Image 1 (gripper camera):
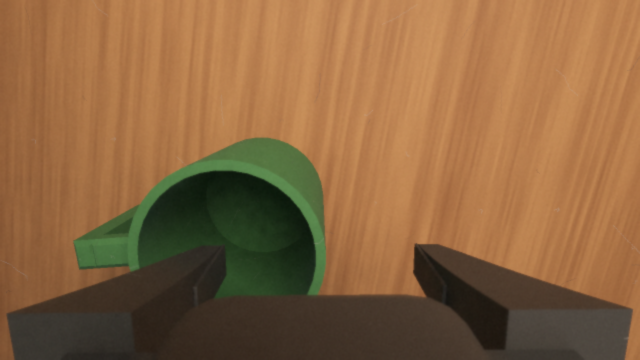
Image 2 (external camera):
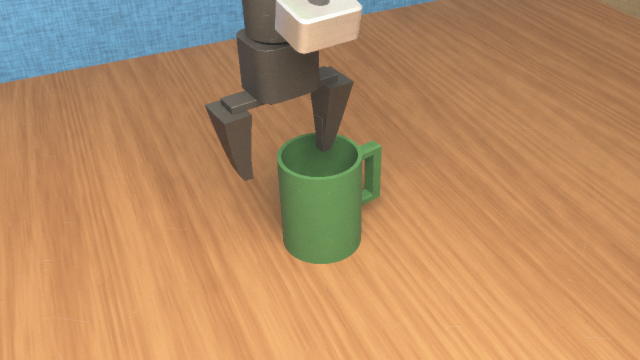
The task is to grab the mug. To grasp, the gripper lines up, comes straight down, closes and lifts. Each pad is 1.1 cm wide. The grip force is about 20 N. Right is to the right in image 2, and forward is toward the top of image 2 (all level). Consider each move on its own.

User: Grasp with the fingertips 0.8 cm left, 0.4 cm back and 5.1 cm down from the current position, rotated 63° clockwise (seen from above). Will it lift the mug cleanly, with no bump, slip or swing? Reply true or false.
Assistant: false

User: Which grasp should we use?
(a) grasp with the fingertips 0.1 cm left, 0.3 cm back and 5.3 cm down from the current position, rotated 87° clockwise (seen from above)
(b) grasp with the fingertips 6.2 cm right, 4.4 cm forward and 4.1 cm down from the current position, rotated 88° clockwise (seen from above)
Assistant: (b)

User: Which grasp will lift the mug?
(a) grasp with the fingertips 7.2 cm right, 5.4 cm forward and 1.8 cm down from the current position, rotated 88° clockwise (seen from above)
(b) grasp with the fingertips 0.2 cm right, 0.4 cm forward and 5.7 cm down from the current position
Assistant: (b)

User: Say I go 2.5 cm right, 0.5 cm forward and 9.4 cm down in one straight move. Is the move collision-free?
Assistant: No

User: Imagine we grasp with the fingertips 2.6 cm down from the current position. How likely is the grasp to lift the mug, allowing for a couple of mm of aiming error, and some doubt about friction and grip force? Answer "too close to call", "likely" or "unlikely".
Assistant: likely

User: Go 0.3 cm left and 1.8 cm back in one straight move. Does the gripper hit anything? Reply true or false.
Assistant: false
